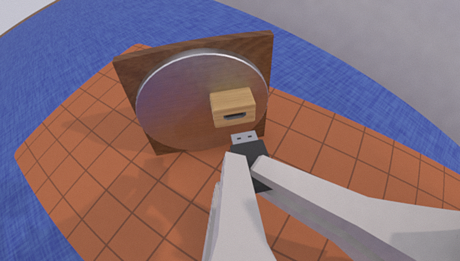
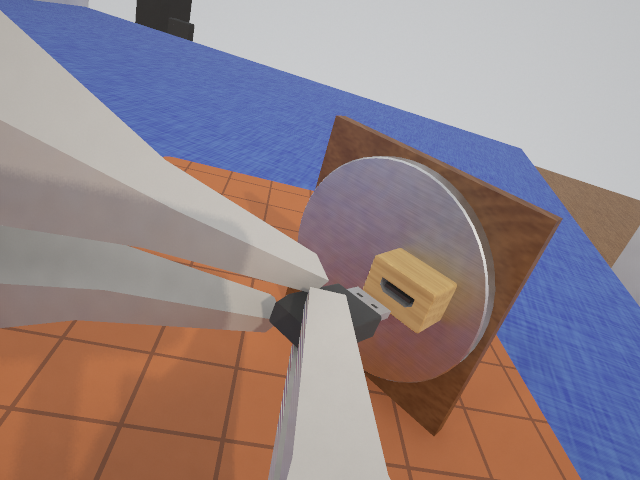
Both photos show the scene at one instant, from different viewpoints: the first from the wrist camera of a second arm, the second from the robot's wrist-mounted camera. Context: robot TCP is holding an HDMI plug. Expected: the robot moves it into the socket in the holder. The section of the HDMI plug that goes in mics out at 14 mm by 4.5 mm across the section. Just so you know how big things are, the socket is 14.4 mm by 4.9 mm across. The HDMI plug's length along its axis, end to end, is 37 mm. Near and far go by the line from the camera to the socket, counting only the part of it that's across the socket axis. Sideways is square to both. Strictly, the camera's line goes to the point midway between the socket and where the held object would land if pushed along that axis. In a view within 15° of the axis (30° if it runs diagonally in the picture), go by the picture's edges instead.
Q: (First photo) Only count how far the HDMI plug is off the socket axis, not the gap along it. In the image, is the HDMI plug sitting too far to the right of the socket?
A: Yes
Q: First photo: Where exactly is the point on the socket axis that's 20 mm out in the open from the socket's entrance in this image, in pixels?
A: (242, 141)
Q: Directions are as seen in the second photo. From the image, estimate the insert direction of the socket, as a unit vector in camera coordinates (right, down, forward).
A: [0.68, -0.16, 0.71]
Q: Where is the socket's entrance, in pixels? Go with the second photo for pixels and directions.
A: (395, 293)
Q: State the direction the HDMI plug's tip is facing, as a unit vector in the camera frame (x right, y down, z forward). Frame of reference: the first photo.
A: [-0.19, -0.69, 0.70]
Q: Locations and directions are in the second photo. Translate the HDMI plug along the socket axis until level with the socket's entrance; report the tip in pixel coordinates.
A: (400, 291)
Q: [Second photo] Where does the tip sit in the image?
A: (371, 304)
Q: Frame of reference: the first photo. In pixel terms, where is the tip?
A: (242, 134)
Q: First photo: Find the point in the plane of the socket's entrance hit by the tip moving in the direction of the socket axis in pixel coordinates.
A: (236, 114)
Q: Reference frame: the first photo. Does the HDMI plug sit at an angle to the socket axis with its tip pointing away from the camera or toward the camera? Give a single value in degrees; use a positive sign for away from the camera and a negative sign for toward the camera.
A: +7
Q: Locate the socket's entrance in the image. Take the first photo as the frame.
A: (234, 116)
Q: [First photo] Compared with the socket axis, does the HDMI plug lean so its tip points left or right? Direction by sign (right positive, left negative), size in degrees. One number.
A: -1
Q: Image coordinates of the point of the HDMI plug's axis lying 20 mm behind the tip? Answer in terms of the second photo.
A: (333, 315)
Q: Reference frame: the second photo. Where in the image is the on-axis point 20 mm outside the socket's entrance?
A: (360, 309)
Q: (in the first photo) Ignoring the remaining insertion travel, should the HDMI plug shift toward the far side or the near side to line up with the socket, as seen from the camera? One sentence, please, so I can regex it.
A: It should shift toward the far side.
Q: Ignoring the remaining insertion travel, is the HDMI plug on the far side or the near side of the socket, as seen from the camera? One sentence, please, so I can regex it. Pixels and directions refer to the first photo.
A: It is on the near side.
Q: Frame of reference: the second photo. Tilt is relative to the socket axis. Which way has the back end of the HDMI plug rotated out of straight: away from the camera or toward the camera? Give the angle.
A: Toward the camera, 6°
